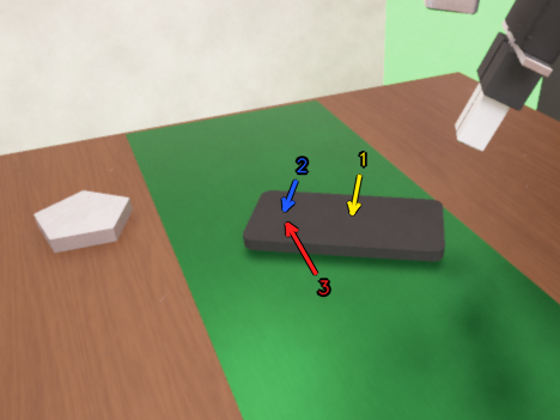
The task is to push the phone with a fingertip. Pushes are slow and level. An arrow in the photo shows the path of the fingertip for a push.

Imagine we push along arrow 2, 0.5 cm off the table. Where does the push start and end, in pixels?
From (295, 181) to (284, 209)

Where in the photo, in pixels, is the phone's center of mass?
(347, 223)

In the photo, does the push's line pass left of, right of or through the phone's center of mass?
Left of it

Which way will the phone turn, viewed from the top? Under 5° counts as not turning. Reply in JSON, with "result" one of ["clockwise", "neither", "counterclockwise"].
{"result": "counterclockwise"}
